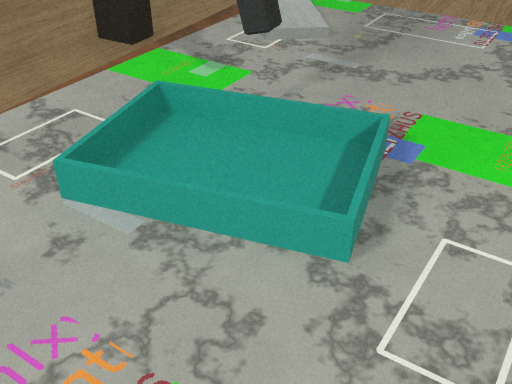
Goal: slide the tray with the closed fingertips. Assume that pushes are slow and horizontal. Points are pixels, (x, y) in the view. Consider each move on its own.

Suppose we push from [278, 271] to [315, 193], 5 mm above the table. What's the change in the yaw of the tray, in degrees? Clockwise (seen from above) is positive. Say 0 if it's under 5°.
-25

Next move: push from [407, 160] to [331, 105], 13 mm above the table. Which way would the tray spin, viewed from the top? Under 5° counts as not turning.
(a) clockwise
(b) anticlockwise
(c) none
b

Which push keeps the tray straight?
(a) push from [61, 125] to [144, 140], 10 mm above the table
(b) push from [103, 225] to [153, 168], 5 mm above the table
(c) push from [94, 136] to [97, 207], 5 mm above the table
(a)
